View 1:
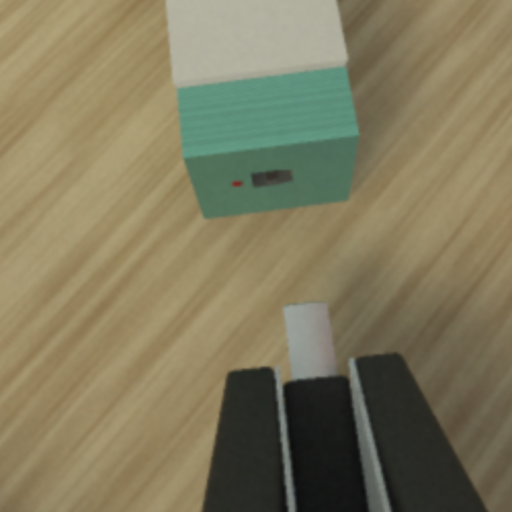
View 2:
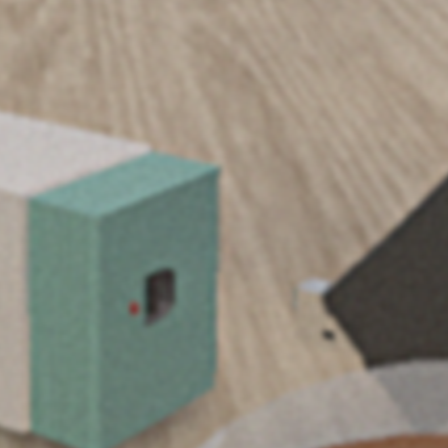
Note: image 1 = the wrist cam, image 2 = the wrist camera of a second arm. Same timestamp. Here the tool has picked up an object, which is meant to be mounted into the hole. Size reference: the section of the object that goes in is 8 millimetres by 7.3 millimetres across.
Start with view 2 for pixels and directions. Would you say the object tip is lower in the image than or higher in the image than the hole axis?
higher
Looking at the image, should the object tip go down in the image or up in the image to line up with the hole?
down
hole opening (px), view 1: (272, 178)
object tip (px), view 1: (304, 307)
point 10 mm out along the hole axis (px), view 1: (279, 230)
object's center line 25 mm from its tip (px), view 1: (326, 470)
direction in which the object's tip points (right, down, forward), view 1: [-0.09, -0.87, 0.48]
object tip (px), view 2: (308, 306)
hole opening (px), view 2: (160, 295)
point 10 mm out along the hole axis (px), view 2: (214, 310)
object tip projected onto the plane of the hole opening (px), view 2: (169, 267)
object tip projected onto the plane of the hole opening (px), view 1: (284, 170)
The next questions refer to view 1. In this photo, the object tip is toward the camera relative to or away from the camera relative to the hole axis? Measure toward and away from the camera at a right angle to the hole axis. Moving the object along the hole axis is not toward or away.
toward
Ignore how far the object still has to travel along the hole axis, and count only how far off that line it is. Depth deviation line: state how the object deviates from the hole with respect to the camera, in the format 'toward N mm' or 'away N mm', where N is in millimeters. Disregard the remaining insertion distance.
toward 3.6 mm
